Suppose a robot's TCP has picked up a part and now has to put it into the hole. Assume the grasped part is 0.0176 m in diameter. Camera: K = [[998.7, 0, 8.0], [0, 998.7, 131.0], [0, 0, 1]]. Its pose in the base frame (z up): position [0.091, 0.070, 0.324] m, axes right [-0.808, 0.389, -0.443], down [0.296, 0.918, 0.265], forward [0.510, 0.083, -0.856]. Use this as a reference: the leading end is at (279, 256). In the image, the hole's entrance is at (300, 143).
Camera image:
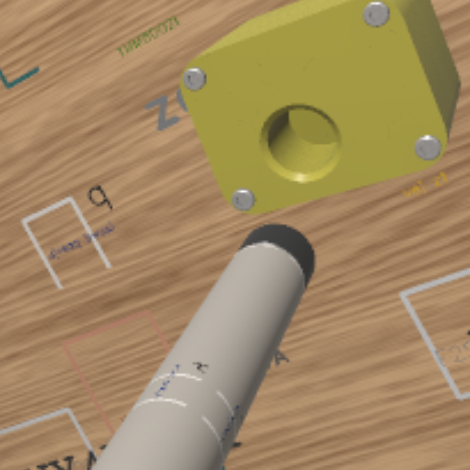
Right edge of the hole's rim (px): (335, 148)
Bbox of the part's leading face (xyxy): [247, 226, 312, 285]
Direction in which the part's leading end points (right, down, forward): [0.44, -0.27, 0.86]
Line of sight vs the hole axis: 19.4°
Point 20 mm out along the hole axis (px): (284, 165)
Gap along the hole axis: 35.8 mm
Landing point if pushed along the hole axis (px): (306, 207)
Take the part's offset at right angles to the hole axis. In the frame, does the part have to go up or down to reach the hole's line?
It has to go up in the frame.
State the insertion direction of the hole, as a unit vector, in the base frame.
[0.00, 0.00, -1.00]
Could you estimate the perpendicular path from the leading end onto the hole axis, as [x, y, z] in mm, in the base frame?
[-4.8, -17.5, 0.0]
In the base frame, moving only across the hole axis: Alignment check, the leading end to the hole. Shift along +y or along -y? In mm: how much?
-y, 17.5 mm
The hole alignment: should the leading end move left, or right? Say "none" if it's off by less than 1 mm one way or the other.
Left
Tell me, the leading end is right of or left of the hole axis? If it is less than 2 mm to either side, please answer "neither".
Right
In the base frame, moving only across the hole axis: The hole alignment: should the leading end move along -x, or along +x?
-x
